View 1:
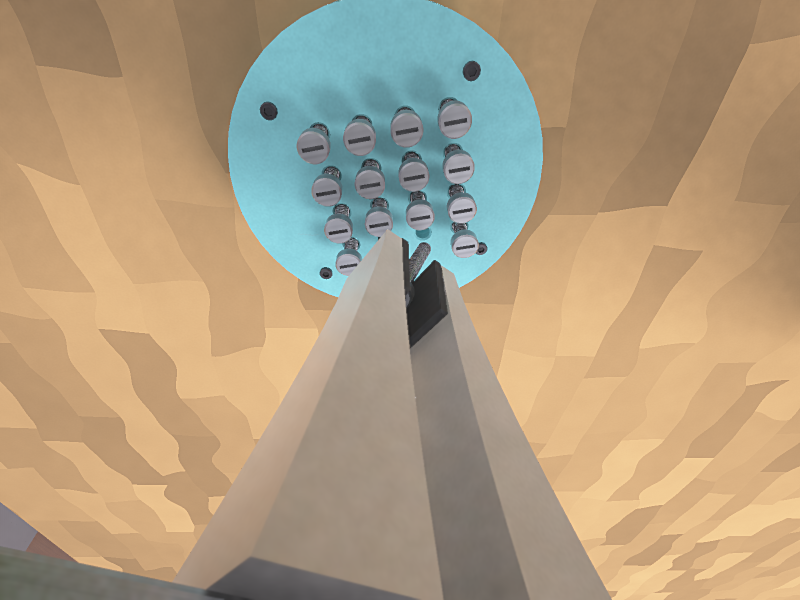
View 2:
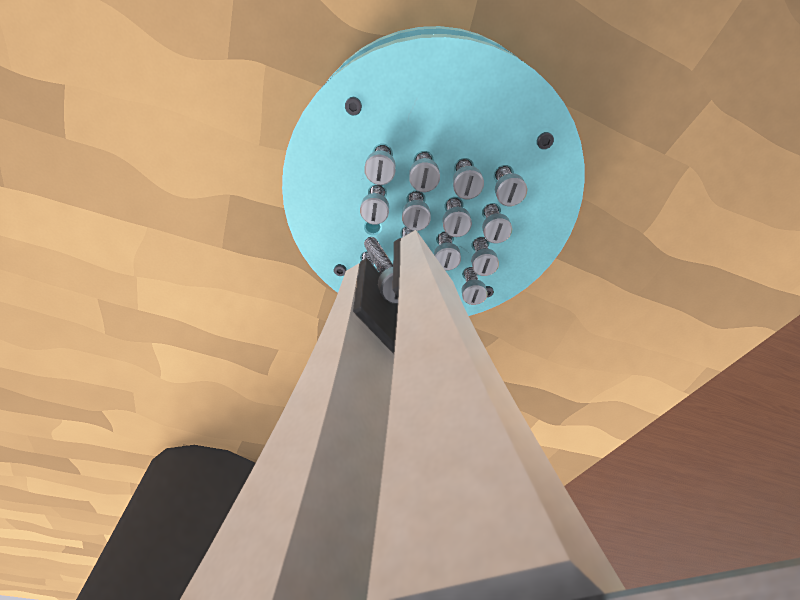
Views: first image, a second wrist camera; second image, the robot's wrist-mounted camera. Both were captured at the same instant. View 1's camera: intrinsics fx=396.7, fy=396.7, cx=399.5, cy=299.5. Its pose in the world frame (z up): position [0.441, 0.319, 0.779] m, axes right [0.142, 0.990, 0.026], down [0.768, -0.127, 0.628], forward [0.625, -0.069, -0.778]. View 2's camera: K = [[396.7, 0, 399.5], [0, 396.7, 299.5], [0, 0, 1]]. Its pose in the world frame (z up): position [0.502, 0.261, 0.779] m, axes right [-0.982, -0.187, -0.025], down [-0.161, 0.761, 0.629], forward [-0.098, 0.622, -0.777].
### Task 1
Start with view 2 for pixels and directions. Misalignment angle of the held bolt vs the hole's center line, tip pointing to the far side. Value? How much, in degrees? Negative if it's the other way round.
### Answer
15
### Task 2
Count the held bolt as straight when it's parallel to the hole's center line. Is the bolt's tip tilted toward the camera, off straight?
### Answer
No.
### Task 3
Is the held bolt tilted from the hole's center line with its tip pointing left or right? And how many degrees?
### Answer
left, 13°
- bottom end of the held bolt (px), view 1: (424, 248)
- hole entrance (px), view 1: (422, 232)
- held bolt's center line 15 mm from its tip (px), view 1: (412, 268)
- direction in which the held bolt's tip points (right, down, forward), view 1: [0.26, -0.45, 0.86]
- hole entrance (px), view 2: (372, 227)
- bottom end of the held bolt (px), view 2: (370, 243)
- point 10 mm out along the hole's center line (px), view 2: (370, 244)
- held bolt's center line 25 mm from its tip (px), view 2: (390, 276)
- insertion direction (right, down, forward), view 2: [0.03, -0.63, 0.78]
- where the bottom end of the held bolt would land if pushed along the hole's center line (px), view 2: (373, 227)
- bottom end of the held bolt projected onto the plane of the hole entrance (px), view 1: (422, 232)
